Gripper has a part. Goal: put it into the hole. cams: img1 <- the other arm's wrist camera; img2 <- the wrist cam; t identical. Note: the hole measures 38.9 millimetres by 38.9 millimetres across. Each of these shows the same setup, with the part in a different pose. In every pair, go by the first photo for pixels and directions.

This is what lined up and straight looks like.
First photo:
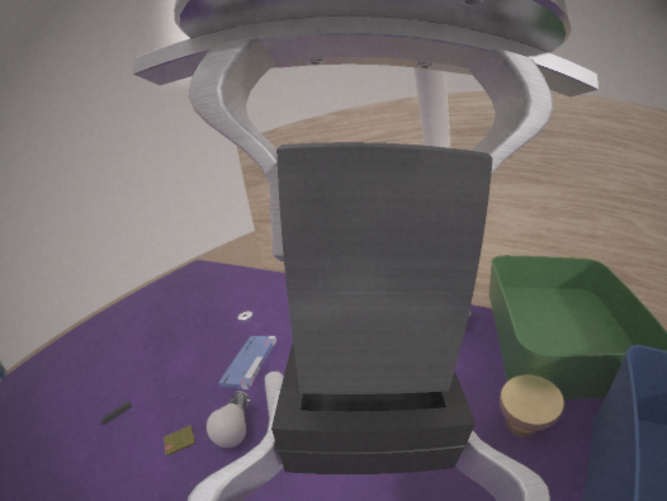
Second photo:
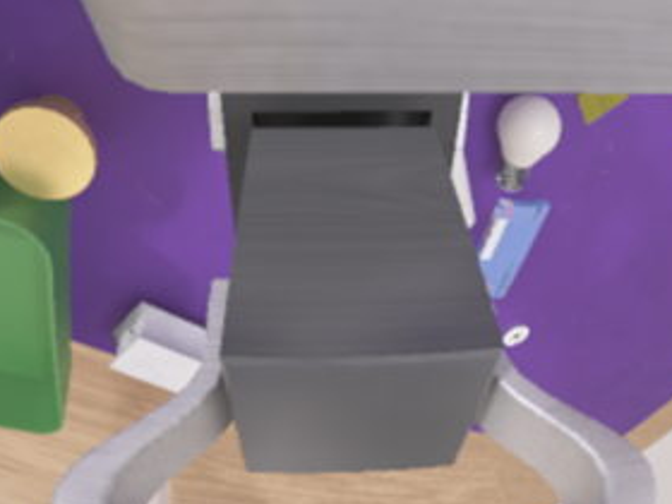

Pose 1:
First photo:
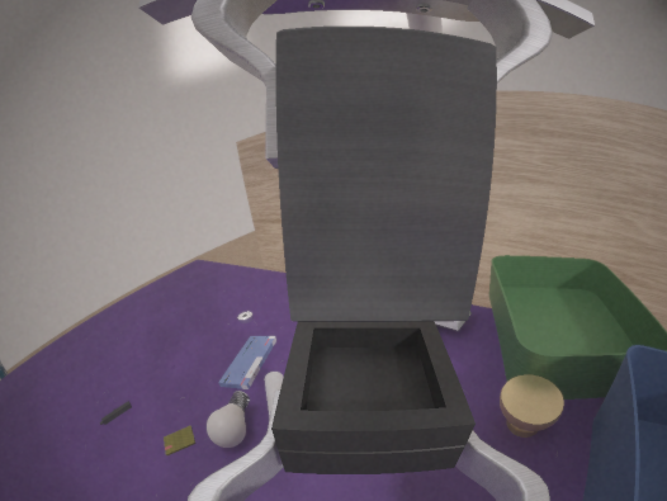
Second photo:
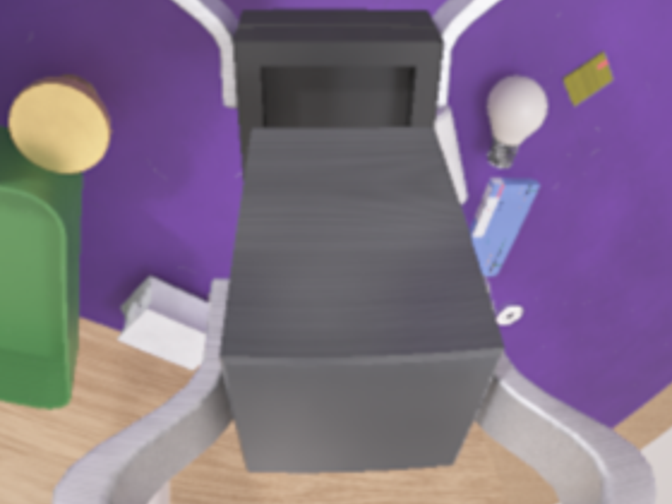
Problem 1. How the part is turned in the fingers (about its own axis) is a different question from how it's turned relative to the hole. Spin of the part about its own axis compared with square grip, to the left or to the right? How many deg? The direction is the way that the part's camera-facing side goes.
0 degrees
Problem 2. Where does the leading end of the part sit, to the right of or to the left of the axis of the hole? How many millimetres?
0 mm
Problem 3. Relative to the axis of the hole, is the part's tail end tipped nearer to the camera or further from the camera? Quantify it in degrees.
0 degrees
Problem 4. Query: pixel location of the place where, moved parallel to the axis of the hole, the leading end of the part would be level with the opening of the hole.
[371, 363]
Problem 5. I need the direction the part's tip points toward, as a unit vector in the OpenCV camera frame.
[0.00, 0.87, 0.48]
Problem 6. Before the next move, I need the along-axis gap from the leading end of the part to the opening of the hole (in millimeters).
27

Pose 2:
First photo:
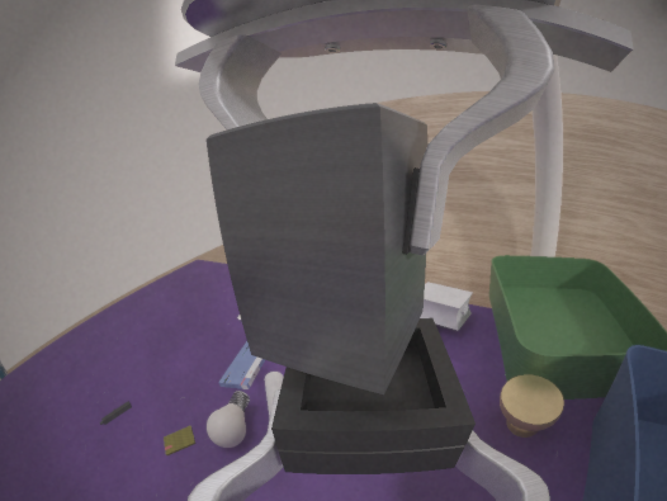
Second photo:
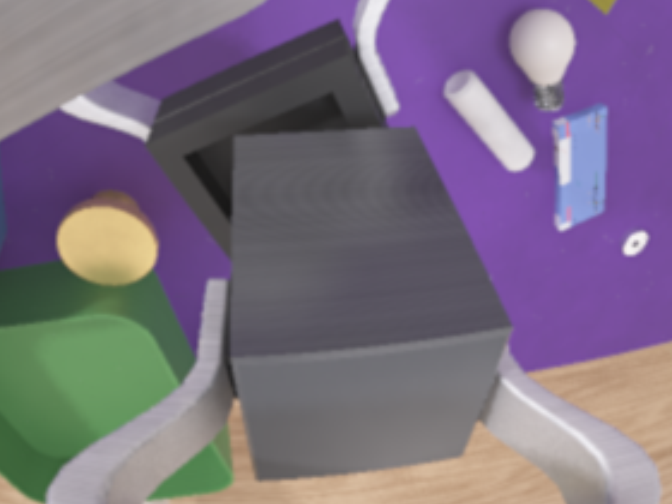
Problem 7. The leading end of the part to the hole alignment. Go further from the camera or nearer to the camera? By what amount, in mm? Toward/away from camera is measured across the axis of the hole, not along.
0 mm
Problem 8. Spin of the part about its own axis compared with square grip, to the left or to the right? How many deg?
0 degrees
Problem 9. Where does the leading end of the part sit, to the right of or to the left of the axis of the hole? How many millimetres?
8 mm left
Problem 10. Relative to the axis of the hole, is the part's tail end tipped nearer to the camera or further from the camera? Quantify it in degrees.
0 degrees
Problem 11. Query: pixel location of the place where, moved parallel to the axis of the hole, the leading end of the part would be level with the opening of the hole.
[343, 363]
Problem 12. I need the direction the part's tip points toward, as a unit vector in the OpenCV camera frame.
[0.06, 0.87, 0.48]
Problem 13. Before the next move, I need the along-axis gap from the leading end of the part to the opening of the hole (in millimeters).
11

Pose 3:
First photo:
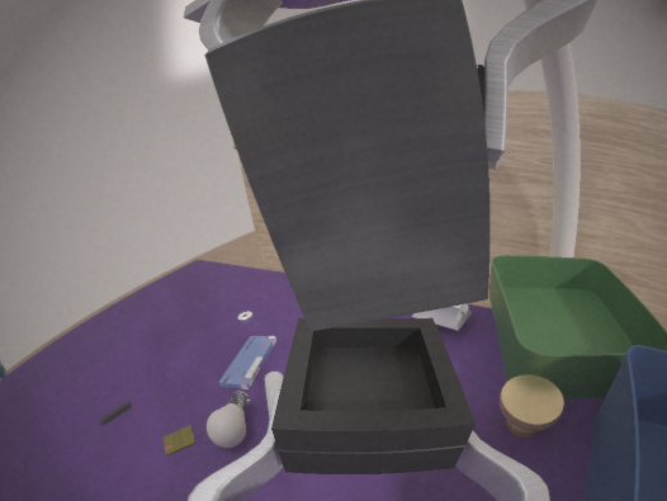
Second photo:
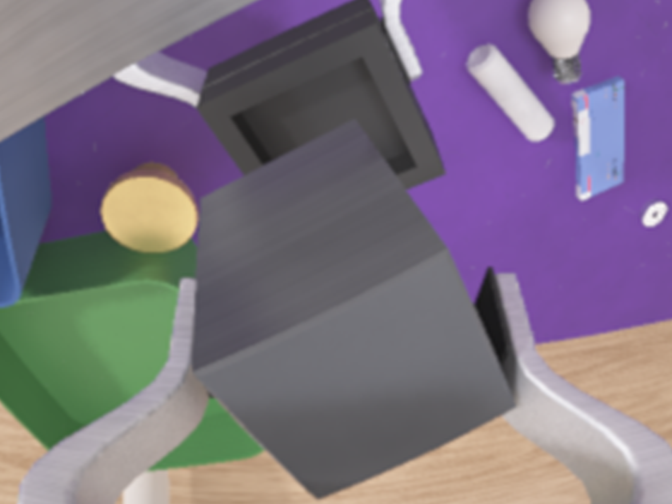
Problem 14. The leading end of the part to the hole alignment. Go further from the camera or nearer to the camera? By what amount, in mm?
0 mm
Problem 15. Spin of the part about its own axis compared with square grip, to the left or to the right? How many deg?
26 degrees right
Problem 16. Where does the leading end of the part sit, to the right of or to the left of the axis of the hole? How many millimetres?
4 mm right
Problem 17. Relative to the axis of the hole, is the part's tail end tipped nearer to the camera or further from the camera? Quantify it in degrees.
11 degrees nearer
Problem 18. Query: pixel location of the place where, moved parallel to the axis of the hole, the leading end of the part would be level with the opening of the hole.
[383, 364]
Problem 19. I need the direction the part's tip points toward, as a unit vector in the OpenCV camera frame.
[0.23, 0.76, 0.60]
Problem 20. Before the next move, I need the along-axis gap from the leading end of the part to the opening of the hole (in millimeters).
31
